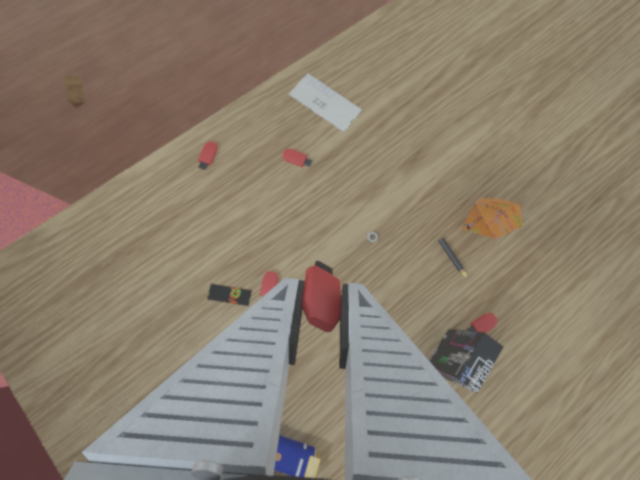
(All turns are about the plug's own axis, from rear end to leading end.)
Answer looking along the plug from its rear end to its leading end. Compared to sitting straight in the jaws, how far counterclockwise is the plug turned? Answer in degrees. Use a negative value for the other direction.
-31
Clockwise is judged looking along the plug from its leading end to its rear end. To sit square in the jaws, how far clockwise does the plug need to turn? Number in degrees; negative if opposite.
+31
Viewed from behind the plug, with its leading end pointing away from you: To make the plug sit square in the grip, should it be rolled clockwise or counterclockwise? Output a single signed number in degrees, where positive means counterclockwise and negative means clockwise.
+31
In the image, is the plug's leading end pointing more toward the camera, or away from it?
Away
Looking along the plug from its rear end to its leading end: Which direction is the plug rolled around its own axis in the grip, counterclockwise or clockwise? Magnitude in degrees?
Clockwise, 31 deg
